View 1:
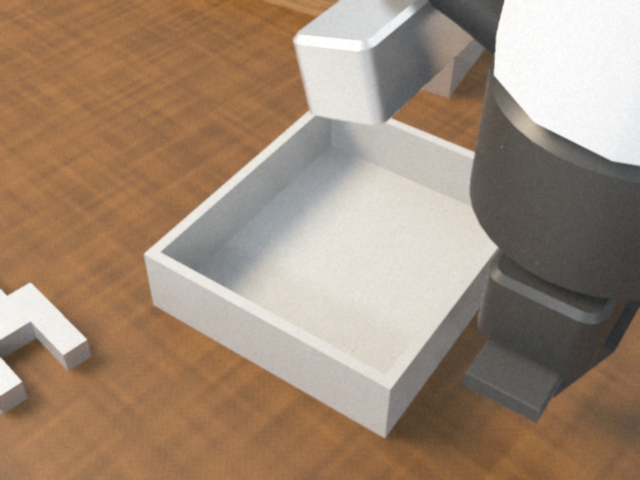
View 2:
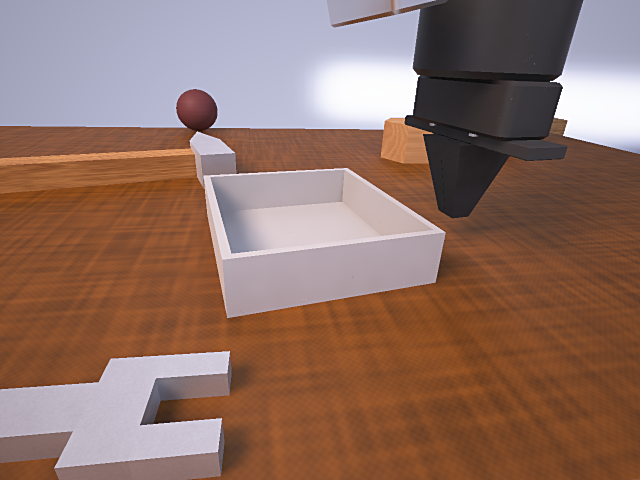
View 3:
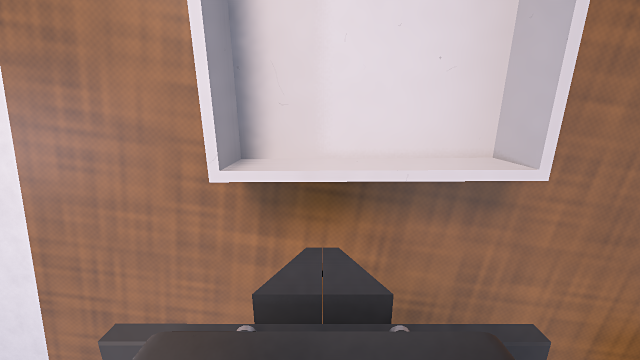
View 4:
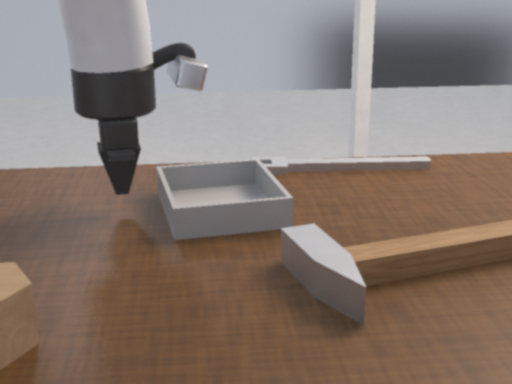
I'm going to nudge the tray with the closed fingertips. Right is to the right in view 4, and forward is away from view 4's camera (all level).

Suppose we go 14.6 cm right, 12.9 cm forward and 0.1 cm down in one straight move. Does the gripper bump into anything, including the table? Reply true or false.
true
